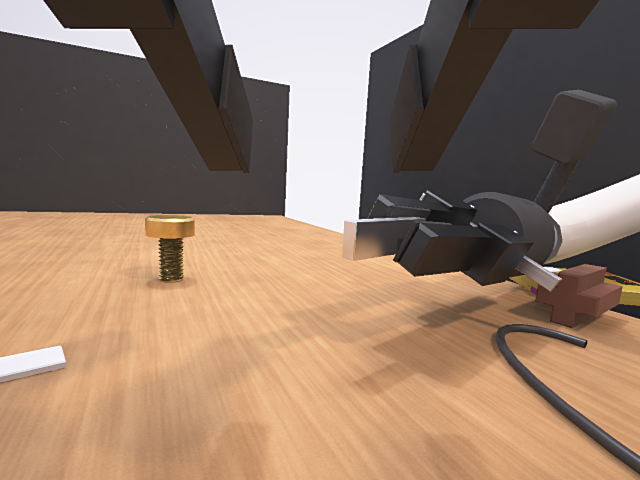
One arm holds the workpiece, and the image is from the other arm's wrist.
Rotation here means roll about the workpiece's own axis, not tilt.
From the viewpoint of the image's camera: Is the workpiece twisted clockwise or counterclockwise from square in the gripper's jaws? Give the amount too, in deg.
counterclockwise, 24 degrees
